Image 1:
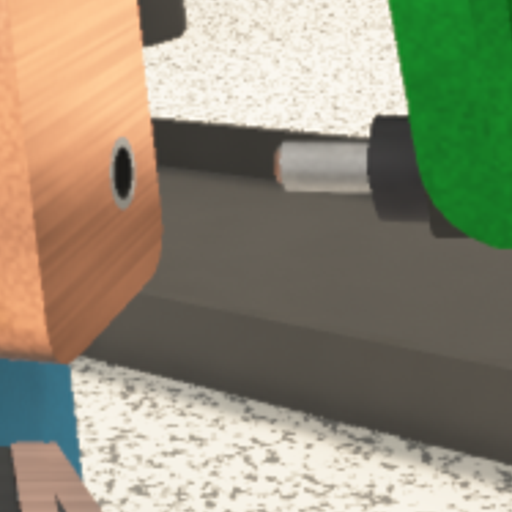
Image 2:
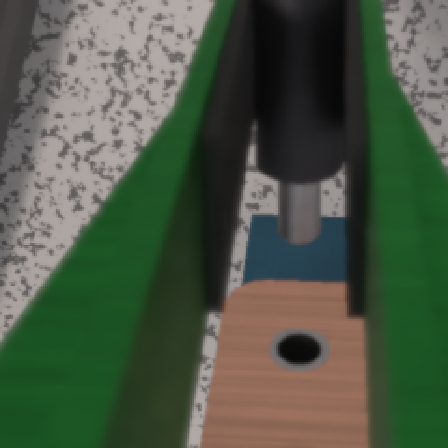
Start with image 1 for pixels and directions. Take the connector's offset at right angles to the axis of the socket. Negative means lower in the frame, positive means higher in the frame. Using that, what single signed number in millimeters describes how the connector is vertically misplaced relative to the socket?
+1.2 mm

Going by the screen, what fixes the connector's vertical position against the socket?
Bring it lower

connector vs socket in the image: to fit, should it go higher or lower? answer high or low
low
